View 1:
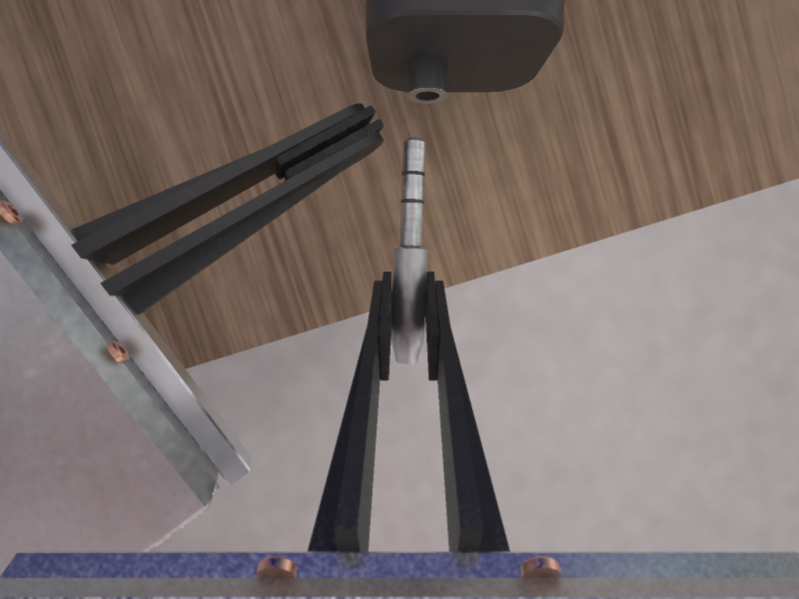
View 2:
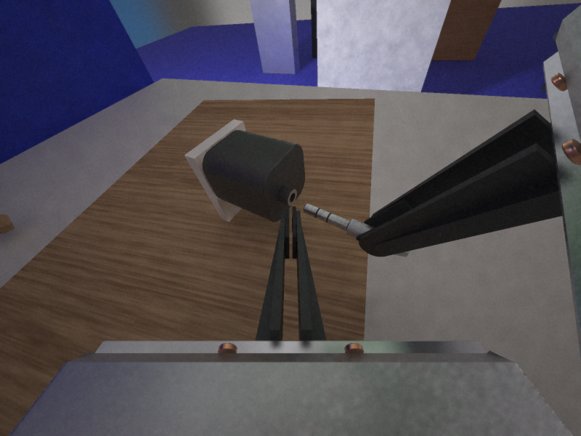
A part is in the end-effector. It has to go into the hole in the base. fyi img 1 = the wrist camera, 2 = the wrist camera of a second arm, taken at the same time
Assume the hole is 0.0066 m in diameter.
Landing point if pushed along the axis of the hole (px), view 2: [289, 202]
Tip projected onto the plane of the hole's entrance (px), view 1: [414, 97]
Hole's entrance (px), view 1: [427, 96]
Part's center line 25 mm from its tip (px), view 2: [341, 223]
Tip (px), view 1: [414, 139]
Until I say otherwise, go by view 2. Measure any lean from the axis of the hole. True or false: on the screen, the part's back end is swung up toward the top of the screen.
False
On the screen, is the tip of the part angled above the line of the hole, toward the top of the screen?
Yes
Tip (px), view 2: [304, 207]
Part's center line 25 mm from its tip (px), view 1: [411, 231]
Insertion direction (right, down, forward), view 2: [-0.84, -0.35, 0.40]
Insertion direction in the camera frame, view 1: [0.00, -1.00, -0.07]
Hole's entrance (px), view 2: [292, 197]
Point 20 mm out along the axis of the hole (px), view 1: [427, 171]
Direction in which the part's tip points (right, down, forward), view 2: [-0.83, -0.38, 0.41]
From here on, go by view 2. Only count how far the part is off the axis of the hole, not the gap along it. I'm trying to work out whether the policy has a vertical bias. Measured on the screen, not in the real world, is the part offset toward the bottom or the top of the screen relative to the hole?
Bottom
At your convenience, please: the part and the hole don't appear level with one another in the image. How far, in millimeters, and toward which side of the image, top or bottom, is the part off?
Toward the bottom, 3.3 mm
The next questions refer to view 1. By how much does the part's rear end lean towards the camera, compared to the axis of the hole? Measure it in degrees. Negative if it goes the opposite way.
-0.6
